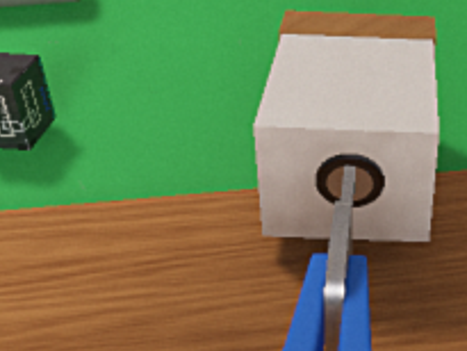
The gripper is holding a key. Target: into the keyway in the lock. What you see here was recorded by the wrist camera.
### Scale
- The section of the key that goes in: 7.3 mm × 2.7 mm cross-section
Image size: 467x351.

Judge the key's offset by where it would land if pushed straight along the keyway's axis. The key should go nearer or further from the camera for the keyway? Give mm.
Further, 15 mm.

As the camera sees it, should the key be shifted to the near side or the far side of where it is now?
the far side

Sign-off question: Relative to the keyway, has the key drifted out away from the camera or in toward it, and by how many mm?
In toward the camera, 15 mm
